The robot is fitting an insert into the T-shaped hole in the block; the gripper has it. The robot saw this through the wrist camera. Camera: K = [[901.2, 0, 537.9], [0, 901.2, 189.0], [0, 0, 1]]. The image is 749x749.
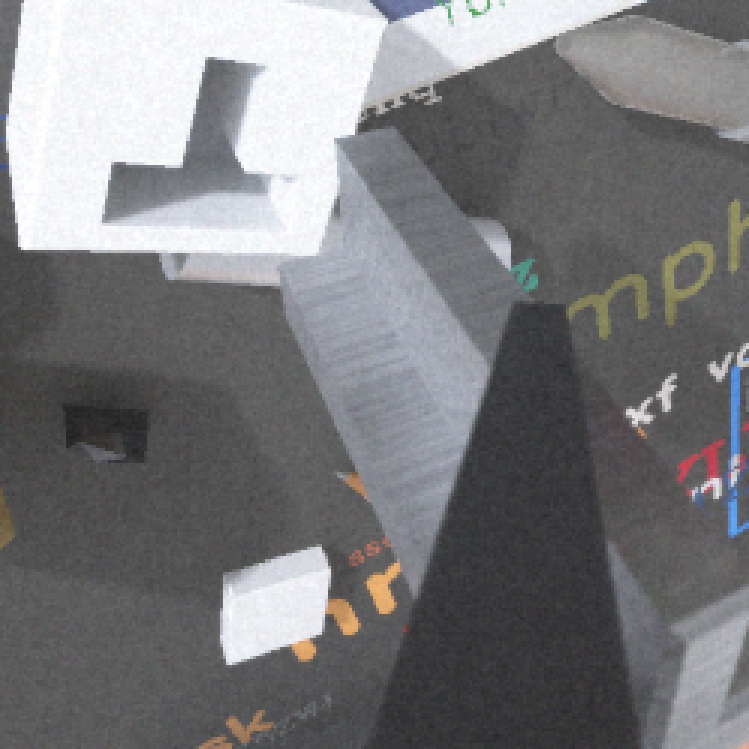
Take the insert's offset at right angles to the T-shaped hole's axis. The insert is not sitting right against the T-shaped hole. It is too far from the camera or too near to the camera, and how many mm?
Too far from the camera, by 9.3 mm.
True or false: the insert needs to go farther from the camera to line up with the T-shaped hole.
False
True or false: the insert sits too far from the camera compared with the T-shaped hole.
True
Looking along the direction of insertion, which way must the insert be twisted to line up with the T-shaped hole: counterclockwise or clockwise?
clockwise
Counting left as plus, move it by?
14.2 mm
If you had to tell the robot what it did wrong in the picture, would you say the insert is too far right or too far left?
I'd say it's too far right.
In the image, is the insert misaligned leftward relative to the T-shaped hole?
No
